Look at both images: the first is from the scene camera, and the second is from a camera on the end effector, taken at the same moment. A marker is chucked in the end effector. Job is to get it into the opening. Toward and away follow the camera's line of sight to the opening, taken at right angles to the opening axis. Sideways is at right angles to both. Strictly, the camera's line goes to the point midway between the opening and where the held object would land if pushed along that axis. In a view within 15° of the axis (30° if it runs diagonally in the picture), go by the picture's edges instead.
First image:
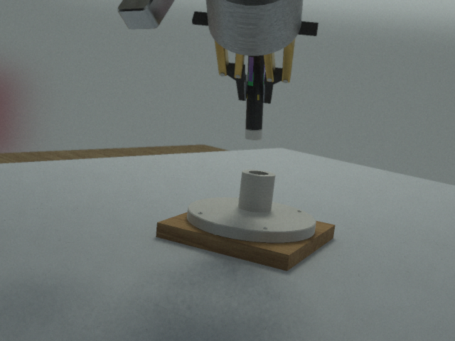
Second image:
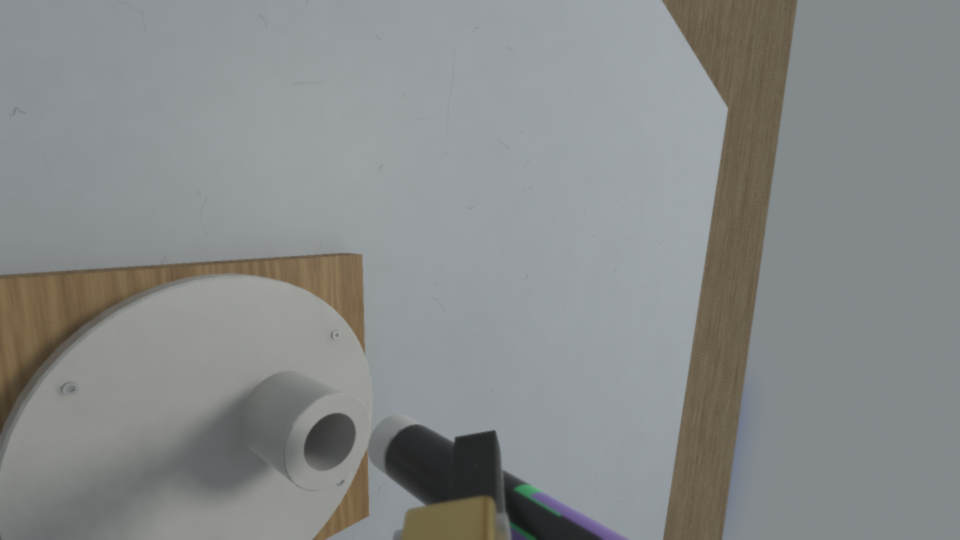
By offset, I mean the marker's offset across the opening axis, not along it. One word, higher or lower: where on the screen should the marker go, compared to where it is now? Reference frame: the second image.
lower

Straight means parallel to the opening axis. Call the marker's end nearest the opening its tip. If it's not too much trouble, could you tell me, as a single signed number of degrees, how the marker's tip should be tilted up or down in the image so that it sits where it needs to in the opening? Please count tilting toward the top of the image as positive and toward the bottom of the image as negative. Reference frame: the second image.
-4°

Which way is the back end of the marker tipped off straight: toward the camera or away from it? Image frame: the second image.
The back end is tipped toward the camera.

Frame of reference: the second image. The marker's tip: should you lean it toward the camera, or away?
toward

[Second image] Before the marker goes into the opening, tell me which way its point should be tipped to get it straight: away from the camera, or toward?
Toward
